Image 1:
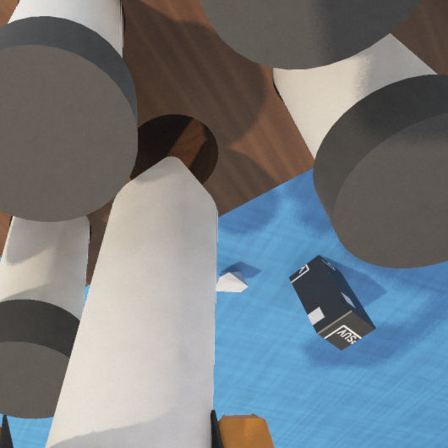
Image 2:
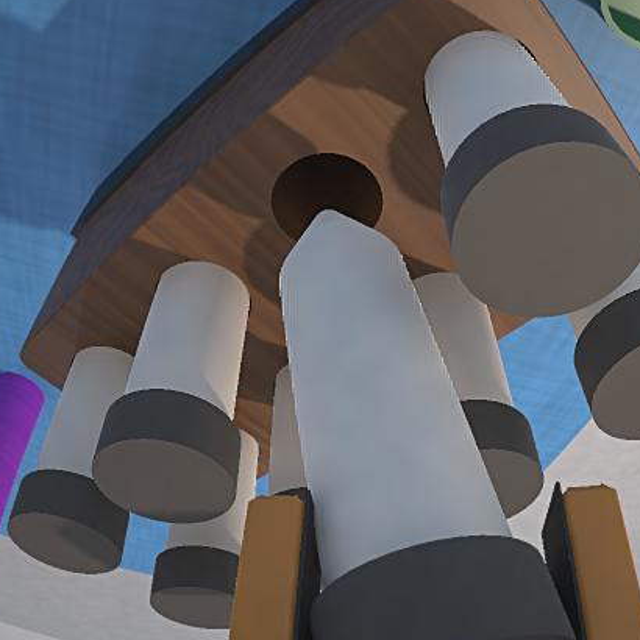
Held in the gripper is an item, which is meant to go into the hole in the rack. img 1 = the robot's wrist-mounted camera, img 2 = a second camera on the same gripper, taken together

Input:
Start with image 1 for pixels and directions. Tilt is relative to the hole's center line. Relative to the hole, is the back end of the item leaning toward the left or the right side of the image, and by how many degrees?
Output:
Toward the left side, 8.4 degrees
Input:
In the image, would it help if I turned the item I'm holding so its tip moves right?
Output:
No
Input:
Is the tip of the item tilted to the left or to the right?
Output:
The tip is tilted to the right.
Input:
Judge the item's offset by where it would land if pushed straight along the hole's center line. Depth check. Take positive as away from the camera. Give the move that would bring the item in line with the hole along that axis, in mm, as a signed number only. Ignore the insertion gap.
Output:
+1.3
